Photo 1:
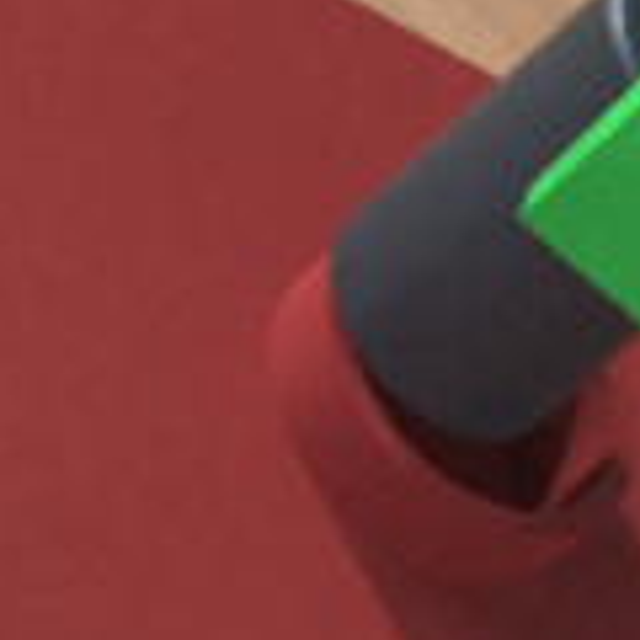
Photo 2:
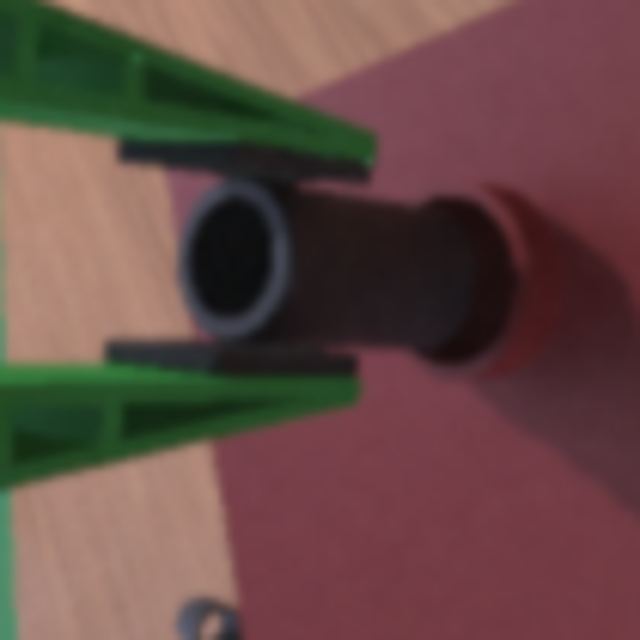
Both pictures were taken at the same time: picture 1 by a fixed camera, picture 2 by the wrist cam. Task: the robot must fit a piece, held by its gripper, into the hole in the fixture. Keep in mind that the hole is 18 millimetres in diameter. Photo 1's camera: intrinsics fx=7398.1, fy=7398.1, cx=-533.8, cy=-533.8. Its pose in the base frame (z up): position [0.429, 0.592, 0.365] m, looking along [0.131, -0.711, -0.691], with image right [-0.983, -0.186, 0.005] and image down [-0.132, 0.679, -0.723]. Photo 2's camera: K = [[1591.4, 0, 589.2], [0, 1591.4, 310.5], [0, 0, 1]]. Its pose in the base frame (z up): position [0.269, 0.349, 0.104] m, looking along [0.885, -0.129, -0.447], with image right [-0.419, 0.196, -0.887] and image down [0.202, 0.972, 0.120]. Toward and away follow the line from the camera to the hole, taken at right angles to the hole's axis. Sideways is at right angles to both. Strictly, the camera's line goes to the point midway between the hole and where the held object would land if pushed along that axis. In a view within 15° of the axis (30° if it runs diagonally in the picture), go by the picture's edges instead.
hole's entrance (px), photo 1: (484, 368)
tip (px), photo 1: (441, 320)
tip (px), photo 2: (417, 278)
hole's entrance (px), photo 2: (448, 280)
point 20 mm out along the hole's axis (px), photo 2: (310, 278)
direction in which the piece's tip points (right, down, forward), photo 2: [0.56, 0.06, 0.82]
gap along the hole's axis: 1 mm
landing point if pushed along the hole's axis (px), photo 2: (421, 278)
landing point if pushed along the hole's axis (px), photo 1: (434, 326)
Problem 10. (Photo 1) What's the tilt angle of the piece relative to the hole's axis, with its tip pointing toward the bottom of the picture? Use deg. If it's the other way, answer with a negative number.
1
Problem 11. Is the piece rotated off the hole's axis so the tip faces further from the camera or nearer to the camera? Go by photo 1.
nearer
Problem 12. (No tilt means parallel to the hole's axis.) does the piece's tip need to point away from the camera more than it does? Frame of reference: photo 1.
yes
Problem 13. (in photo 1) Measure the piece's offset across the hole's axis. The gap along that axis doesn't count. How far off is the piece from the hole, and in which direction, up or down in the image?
4 mm up
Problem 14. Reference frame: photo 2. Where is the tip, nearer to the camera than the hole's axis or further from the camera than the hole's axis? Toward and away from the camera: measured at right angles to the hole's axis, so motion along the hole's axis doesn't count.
further
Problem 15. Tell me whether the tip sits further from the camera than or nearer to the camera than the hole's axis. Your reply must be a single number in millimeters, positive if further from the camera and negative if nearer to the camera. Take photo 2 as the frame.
4
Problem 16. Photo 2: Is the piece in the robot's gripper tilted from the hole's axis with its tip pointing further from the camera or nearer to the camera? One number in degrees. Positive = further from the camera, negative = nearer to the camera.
0
